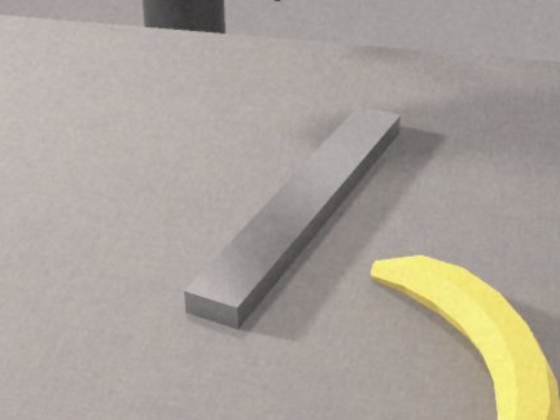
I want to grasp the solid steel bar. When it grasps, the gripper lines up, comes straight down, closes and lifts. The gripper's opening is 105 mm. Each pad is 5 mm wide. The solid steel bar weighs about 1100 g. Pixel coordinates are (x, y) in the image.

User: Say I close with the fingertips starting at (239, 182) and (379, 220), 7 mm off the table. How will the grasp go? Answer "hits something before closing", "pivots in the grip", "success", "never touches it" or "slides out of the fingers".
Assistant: success
